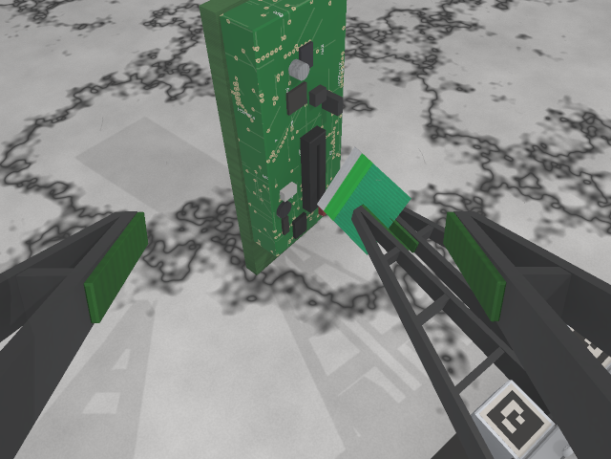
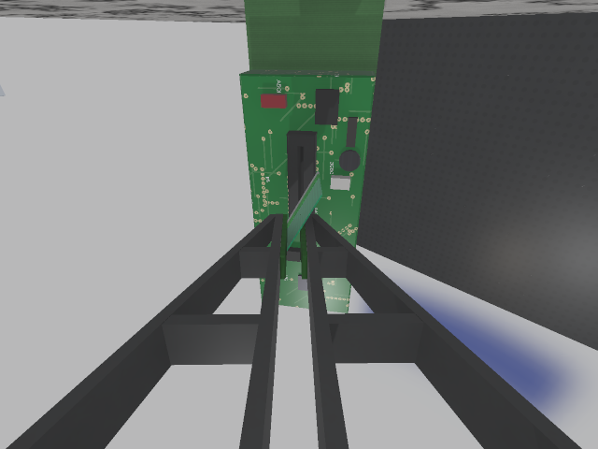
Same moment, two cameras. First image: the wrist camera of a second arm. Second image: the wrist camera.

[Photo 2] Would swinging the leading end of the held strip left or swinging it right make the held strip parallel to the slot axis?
Right
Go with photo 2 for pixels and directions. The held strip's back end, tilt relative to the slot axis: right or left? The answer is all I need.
Right
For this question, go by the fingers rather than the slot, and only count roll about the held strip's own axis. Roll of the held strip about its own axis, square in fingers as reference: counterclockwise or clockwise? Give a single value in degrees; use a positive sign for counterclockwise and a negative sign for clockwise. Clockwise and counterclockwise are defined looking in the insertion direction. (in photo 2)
-30.0
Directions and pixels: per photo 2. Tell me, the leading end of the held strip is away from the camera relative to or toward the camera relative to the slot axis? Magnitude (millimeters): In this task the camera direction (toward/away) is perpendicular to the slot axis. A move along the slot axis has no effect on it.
Away, 3.7 mm
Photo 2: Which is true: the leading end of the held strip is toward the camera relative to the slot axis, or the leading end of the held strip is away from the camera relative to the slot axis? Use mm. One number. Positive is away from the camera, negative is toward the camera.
3.7
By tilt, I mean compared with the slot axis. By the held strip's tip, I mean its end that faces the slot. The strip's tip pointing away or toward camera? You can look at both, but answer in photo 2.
away
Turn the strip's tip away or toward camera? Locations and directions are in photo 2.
toward
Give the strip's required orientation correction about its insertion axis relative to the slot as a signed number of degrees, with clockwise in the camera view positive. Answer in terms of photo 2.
-29.5°
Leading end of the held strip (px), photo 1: (335, 176)
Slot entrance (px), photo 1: (318, 174)
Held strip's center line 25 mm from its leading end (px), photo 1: (379, 219)
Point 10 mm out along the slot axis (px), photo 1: (337, 185)
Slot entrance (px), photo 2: (300, 187)
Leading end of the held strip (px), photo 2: (296, 207)
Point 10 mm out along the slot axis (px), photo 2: (296, 199)
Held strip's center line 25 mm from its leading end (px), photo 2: (292, 235)
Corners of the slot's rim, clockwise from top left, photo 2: (298, 146), (303, 147), (302, 222), (298, 222)
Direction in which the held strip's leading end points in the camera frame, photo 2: [0.03, -0.36, 0.93]
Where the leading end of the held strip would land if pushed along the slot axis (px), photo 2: (300, 196)
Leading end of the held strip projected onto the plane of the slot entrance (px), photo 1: (319, 167)
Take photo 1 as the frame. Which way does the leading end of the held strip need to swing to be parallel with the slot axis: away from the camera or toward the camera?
Away
